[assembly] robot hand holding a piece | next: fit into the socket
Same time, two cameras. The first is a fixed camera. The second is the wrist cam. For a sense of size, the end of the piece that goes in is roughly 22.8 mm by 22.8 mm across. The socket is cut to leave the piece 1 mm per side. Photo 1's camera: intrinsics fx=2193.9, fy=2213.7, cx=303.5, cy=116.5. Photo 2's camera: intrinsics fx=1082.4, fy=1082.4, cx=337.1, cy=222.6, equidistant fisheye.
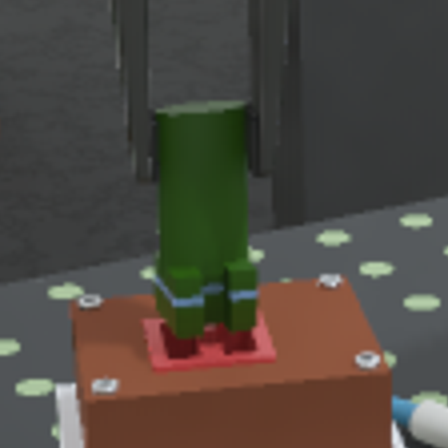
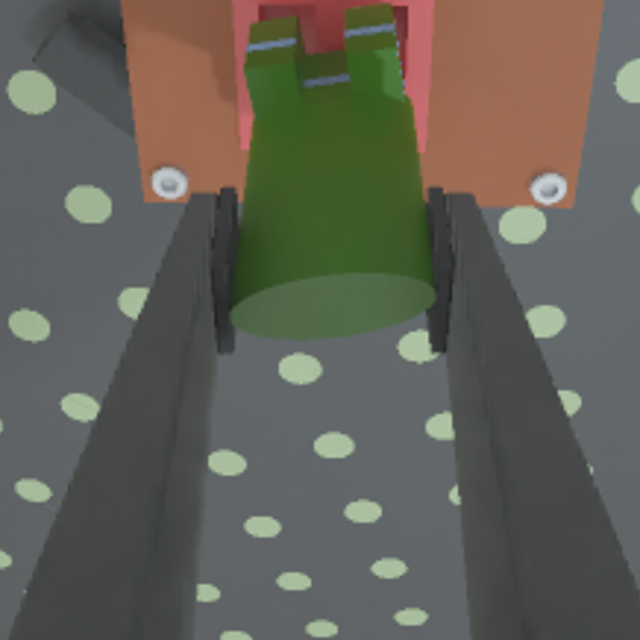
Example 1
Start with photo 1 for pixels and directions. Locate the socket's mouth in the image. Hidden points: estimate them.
(208, 337)

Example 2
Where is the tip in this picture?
(206, 320)

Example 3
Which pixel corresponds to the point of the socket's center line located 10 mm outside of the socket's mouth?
(206, 303)

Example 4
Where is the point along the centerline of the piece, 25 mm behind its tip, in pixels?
(204, 233)

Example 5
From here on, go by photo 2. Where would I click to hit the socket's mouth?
(333, 70)

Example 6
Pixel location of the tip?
(332, 71)

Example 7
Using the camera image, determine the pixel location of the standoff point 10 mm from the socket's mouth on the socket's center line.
(331, 101)

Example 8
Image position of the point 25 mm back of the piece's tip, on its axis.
(332, 151)

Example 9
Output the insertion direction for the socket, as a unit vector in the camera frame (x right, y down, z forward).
[0.02, -0.61, 0.79]

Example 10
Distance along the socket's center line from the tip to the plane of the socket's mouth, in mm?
4.0 mm

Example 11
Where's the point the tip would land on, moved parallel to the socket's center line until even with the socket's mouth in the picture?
(332, 59)

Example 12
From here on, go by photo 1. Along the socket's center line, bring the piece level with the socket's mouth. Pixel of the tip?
(206, 334)

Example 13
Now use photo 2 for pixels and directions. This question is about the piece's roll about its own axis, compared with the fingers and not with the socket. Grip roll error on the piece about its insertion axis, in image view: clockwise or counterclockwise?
counterclockwise

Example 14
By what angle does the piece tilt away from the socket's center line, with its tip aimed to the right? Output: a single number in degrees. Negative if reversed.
-1

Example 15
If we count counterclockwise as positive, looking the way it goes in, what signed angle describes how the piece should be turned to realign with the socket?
-9°

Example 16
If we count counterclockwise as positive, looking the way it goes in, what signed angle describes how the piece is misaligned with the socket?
9°

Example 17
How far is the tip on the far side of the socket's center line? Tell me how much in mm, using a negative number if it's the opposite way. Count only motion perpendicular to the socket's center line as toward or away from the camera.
-2.2

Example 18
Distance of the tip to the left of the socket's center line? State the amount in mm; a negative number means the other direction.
0.2

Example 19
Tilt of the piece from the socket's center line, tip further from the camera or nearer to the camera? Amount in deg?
further, 2°
